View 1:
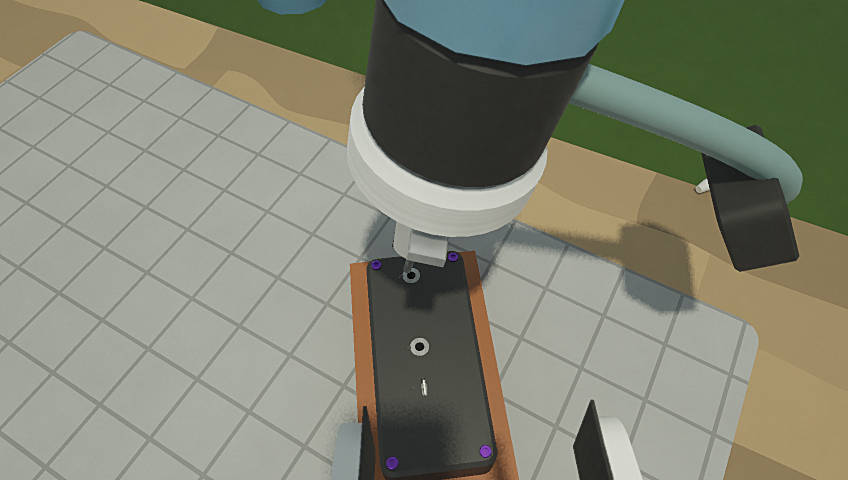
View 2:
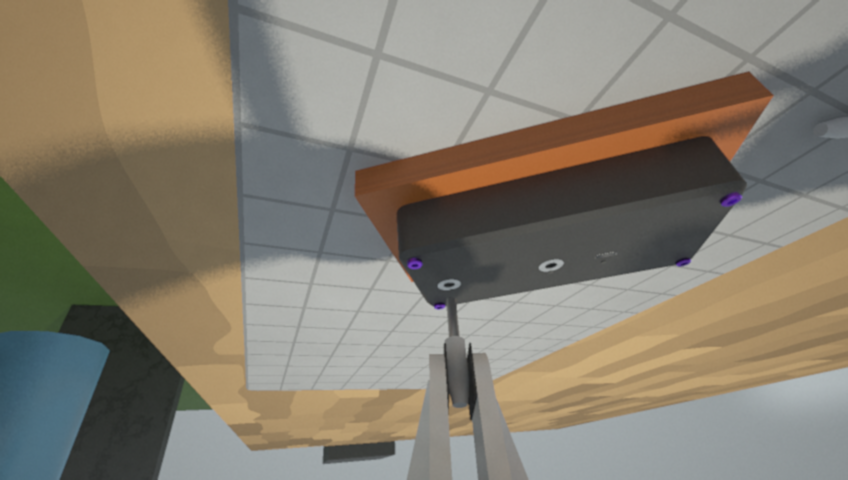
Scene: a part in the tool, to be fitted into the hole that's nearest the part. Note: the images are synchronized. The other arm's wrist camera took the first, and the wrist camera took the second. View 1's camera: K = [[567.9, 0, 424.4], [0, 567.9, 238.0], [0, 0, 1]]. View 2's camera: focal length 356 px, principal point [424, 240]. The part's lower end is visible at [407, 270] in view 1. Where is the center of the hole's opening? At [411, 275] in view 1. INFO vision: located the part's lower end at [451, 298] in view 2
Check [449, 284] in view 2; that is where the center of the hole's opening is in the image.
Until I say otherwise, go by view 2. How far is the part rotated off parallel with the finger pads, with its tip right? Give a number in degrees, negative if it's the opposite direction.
0

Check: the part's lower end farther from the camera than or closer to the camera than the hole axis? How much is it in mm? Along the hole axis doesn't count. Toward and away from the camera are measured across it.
farther, 2.0 mm

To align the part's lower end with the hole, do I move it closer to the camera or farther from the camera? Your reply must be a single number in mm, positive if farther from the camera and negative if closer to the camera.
-2.0

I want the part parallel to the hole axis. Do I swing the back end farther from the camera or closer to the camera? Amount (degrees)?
farther, 11°

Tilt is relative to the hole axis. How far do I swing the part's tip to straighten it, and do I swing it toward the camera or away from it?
11°, toward the camera
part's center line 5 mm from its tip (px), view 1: [408, 265]
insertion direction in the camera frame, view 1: [0.01, 0.54, 0.84]
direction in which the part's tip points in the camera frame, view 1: [-0.19, 0.56, 0.81]
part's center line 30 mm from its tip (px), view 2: [457, 374]
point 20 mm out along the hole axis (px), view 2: [456, 334]
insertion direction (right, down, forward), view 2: [-0.09, -0.83, 0.55]
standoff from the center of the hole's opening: 5.1 mm
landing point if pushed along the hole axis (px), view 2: [449, 287]
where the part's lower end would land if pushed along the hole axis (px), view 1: [407, 275]

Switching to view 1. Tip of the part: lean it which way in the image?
Right

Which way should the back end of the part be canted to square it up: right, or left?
It should be canted left.
